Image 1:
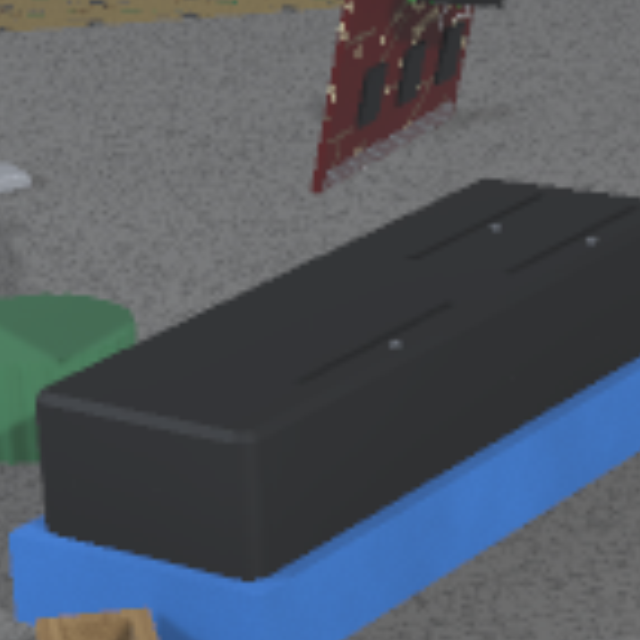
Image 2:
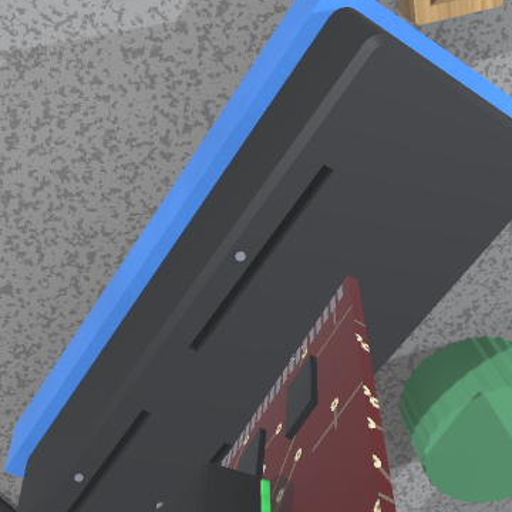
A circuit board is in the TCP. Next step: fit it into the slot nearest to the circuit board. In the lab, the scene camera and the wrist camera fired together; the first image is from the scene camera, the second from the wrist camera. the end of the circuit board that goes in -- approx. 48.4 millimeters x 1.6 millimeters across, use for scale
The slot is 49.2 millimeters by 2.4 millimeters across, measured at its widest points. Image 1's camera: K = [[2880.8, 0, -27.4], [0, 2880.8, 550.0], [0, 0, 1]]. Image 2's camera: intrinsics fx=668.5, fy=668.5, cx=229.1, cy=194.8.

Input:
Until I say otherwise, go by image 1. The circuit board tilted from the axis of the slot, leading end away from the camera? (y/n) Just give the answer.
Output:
yes

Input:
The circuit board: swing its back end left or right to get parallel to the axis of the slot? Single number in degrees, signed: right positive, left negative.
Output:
-12

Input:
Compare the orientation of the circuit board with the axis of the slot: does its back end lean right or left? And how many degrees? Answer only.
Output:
12° right

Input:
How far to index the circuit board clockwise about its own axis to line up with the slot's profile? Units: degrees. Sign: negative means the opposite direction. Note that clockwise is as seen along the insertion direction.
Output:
+5

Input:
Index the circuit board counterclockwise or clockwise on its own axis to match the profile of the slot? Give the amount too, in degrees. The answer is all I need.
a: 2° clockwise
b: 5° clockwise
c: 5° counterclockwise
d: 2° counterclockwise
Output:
b

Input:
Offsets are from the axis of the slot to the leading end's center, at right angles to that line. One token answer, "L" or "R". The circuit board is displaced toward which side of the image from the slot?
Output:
R

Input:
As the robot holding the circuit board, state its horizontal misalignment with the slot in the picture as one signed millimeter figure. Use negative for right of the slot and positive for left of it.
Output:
-2 mm

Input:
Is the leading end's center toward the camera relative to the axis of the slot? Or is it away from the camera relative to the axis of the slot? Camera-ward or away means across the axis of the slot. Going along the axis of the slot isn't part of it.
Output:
away
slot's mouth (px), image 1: [377, 341]
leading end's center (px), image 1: [383, 153]
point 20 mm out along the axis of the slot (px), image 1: [372, 235]
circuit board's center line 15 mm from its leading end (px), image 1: [398, 75]
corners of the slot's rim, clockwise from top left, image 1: [292, 382], [445, 301], [456, 303], [303, 384]
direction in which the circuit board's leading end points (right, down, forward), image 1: [-0.10, 0.84, 0.53]
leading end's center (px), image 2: [271, 396]
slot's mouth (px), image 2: [256, 264]
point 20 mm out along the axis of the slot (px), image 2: [272, 324]
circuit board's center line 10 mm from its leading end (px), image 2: [268, 438]
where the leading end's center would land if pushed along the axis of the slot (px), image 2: [245, 278]
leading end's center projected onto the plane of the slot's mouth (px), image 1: [390, 335]

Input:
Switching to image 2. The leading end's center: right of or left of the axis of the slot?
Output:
left

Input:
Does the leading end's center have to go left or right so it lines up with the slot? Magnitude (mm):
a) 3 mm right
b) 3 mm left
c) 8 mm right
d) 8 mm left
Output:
a
